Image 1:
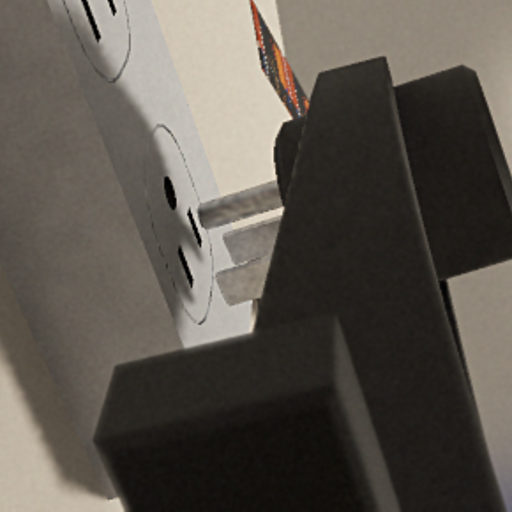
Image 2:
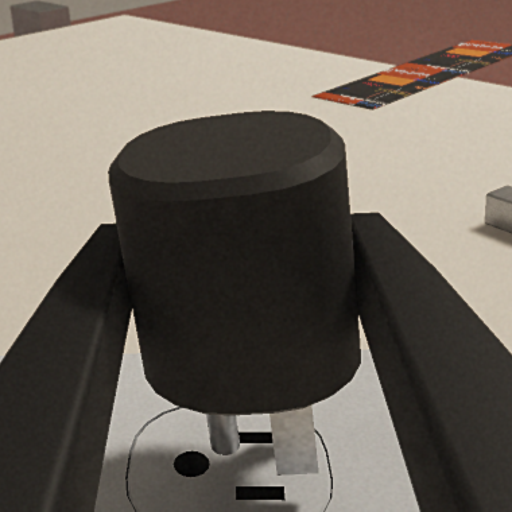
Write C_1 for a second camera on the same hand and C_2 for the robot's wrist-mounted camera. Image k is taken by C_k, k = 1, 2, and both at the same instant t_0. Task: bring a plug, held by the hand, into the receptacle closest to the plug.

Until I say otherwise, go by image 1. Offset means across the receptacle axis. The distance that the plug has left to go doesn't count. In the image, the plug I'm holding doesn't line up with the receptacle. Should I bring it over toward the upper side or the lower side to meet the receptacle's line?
upper
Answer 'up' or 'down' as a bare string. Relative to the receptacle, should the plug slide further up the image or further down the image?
up
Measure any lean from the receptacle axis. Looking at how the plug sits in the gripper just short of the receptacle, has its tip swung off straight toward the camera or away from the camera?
Its tip has swung 2° away from the camera.
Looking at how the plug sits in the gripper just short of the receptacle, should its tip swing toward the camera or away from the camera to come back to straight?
Its tip should swing 2° toward the camera.
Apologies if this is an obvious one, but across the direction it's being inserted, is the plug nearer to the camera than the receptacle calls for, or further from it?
further
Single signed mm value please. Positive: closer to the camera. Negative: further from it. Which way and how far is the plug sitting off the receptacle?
-2.5
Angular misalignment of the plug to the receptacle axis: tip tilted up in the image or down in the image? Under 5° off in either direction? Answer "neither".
neither
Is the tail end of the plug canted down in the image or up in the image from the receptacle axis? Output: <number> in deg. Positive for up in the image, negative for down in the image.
3
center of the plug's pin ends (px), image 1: (213, 245)
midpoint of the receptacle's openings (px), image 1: (181, 221)
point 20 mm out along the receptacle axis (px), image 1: (291, 194)
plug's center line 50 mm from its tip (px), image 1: (487, 160)
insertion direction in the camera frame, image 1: [-0.96, 0.25, 0.08]
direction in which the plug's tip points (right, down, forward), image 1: [-0.94, 0.31, 0.11]
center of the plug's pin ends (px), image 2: (261, 445)
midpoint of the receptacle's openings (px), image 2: (226, 463)
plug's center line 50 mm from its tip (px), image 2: (224, 161)
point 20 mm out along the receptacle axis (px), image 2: (219, 362)
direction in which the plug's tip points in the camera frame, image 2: [0.17, 0.93, 0.33]
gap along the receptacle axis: 4.1 mm
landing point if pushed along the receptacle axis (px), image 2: (262, 465)
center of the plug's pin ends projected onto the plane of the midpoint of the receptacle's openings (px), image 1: (191, 251)
